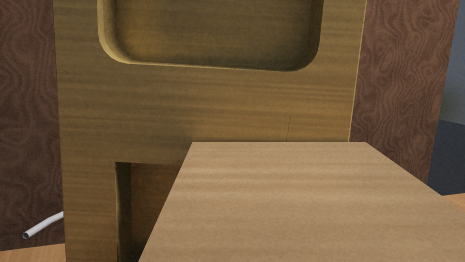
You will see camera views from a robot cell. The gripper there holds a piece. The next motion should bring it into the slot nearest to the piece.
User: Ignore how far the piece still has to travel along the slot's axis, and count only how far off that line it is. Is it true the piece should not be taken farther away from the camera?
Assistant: No
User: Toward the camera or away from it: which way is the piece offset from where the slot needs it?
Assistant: Toward
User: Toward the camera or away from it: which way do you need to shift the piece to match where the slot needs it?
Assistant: Away
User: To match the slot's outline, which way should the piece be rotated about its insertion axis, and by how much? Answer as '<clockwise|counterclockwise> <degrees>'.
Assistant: clockwise 3
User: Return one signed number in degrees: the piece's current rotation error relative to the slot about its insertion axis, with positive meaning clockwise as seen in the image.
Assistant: -3
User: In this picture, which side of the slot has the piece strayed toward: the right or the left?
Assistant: It has strayed toward the right.
